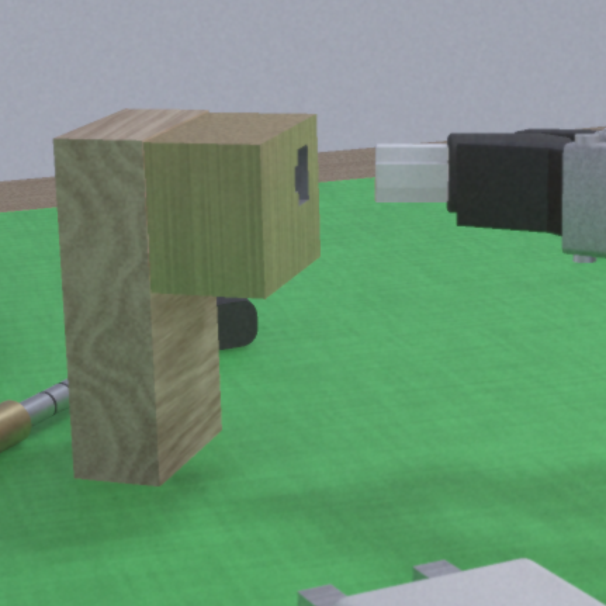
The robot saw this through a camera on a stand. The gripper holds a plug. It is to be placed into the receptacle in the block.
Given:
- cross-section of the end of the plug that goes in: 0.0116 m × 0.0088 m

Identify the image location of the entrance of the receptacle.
[303, 174]
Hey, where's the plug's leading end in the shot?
[375, 172]
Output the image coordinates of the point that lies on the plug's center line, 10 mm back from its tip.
[423, 172]
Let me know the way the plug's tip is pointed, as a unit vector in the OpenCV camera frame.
[-0.99, -0.01, 0.13]
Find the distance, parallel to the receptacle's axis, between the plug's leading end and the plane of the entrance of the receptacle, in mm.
14.8 mm
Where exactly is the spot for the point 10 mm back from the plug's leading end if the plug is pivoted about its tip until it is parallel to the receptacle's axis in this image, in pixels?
[421, 174]
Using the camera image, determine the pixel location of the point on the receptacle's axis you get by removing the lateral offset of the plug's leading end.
[370, 176]
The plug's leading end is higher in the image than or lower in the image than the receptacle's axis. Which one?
Higher
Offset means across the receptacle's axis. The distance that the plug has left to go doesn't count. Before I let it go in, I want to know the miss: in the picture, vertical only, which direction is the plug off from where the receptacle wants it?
Up
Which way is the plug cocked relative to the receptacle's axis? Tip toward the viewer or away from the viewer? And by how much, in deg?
15 degrees toward
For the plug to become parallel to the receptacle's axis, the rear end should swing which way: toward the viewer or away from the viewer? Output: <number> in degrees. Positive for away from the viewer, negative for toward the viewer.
-15
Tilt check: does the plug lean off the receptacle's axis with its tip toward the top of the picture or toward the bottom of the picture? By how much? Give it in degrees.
1 degree down
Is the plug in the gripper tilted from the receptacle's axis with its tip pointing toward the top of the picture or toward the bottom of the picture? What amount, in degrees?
1 degree down
